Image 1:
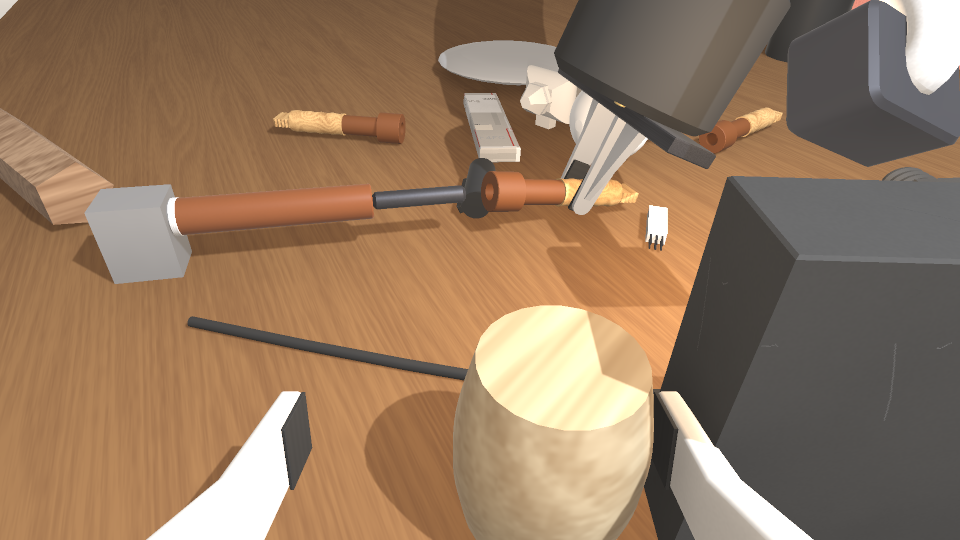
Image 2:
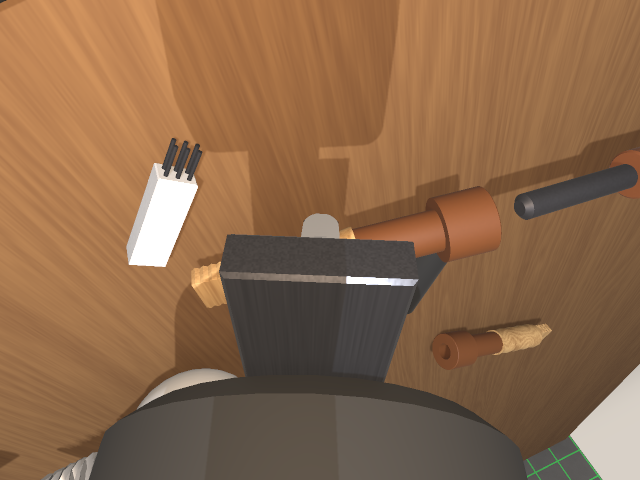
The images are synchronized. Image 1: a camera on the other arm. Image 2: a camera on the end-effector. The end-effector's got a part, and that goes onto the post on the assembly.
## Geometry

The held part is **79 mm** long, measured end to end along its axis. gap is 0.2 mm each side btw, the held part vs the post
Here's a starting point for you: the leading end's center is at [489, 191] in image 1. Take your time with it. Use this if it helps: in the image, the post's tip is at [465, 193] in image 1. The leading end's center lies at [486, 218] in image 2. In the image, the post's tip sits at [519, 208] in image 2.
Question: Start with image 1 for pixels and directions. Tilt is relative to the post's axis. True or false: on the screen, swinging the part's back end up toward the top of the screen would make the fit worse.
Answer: False
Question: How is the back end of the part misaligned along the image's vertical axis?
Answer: Tilted down
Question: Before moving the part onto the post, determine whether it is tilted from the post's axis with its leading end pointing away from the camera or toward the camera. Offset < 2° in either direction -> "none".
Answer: Toward
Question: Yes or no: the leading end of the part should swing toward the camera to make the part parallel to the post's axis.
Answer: No
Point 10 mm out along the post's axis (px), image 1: [487, 191]
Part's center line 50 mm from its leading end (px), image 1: [582, 192]
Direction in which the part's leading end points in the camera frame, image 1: [-0.90, 0.05, -0.43]
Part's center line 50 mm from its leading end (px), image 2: [306, 262]
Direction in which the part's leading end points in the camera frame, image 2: [0.97, -0.24, 0.02]
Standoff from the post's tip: 11.0 mm
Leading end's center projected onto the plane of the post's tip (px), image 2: [519, 208]
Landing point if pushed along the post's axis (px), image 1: [465, 193]
